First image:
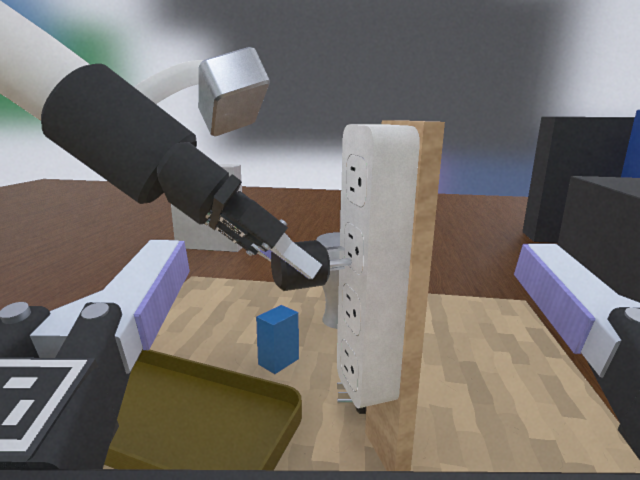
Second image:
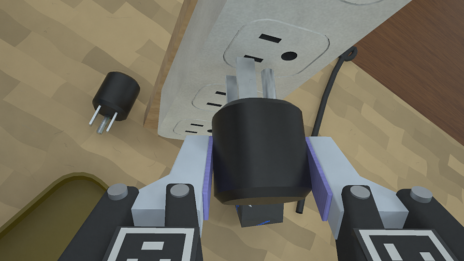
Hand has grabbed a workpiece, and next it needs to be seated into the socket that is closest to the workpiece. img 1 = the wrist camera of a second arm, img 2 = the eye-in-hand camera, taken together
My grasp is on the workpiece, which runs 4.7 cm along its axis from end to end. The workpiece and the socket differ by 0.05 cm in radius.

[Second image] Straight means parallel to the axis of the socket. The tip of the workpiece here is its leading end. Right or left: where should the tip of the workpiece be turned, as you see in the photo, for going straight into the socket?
right
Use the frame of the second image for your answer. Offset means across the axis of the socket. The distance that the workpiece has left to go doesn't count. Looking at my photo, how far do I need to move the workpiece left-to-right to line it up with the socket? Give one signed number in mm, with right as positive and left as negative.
+8 mm
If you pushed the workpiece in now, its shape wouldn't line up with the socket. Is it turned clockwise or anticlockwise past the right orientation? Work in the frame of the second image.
It's turned anticlockwise past it.
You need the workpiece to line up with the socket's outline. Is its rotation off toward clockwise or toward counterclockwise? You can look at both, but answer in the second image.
It's off toward counterclockwise.
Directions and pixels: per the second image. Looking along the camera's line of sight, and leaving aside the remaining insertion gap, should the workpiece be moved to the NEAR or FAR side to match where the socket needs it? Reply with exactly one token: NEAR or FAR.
NEAR
